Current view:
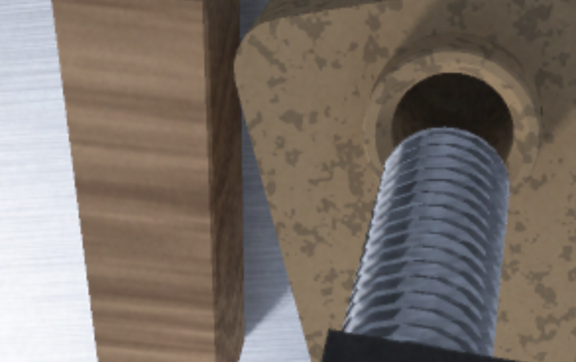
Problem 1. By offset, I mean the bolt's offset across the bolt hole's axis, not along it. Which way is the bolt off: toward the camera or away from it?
Toward the camera, 1.6 mm.
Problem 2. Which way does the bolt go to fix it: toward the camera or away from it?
Away from the camera, 1.6 mm.
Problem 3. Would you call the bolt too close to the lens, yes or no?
Yes
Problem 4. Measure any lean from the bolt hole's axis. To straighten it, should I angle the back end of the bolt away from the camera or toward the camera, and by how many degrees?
Toward the camera, 8 degrees
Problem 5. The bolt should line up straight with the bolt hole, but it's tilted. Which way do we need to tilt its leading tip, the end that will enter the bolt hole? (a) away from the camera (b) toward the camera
a
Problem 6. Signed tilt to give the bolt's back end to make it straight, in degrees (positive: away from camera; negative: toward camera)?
-8°
